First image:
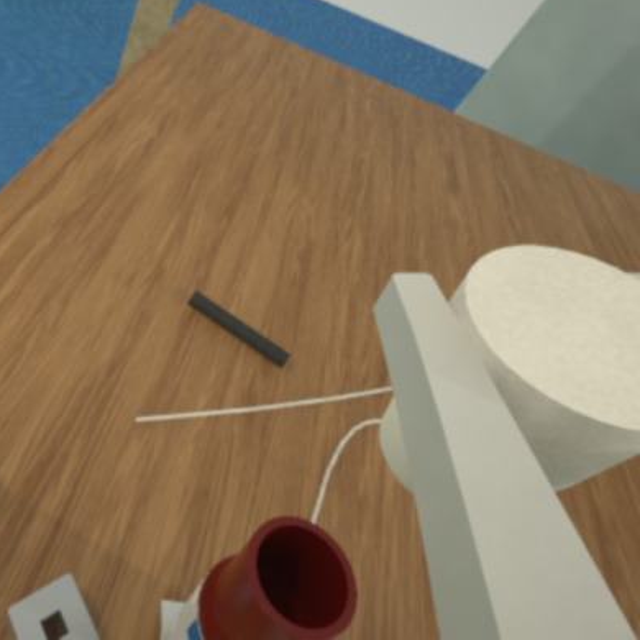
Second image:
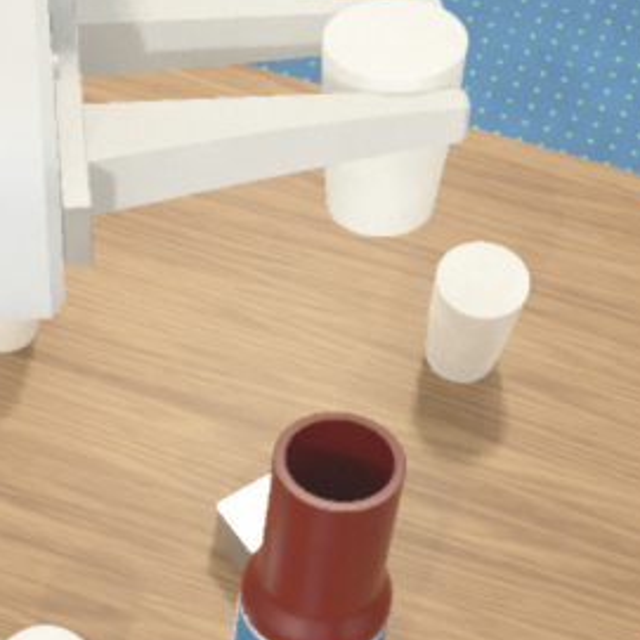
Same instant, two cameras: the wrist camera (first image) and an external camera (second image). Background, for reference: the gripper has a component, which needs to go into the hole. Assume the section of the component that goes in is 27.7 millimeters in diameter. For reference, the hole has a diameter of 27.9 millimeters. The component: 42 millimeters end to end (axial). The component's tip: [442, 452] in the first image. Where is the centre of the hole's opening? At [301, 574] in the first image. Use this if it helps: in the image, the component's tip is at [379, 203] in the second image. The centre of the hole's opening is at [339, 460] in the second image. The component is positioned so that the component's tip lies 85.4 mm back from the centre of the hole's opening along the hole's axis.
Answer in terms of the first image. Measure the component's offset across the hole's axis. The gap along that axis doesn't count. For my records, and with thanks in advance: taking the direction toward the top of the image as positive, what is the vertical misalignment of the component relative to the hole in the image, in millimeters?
-0.9 mm

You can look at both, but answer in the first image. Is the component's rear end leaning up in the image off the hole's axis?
no

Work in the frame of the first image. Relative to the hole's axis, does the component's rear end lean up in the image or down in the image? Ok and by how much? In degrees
3 degrees down

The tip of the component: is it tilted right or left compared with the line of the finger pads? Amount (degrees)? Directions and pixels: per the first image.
0 degrees
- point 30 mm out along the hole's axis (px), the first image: [339, 541]
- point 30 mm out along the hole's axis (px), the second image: [354, 379]
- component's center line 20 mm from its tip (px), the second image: [386, 128]
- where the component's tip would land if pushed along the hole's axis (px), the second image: [335, 455]
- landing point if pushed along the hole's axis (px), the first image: [296, 577]
